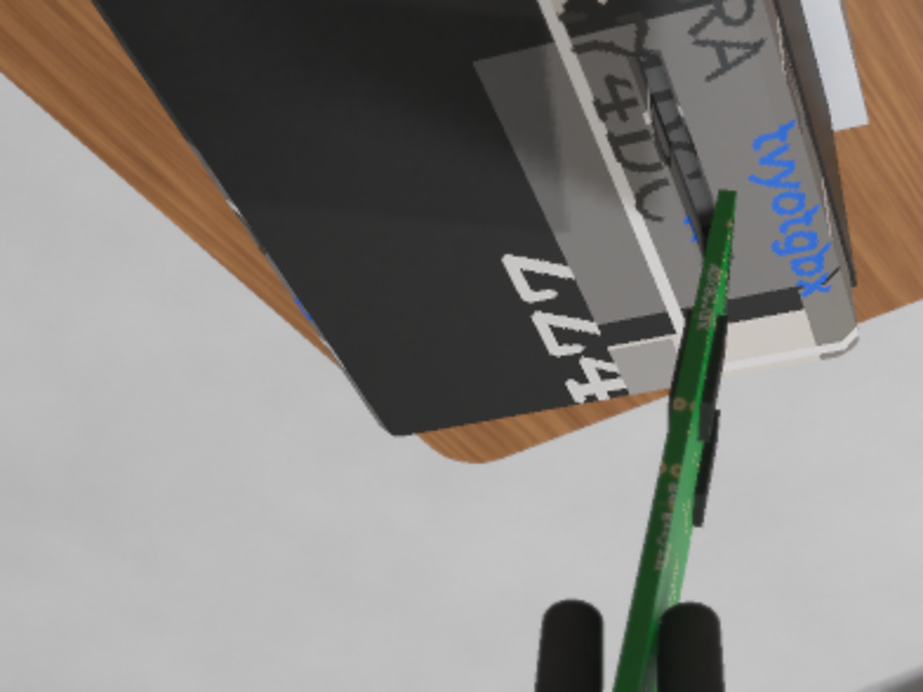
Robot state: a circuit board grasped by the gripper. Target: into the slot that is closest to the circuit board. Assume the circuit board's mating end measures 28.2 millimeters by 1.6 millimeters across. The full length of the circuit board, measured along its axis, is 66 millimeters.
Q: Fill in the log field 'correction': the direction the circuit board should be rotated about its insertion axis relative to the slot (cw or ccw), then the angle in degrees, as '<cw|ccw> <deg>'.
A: ccw 18
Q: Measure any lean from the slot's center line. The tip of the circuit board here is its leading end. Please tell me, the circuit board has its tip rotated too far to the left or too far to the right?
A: Too far to the right.
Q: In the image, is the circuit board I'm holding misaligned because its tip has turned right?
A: Yes
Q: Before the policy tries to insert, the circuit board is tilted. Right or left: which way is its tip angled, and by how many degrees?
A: Right, 11 degrees
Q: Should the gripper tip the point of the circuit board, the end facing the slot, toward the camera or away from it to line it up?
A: Away from it
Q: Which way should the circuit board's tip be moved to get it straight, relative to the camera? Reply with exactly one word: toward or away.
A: away
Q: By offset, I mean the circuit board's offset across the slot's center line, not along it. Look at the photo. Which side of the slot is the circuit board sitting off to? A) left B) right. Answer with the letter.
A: B
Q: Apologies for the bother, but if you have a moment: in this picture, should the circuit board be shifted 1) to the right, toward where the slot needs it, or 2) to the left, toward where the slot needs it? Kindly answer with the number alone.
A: 2
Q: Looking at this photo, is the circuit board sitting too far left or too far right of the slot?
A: It's sitting too far right.
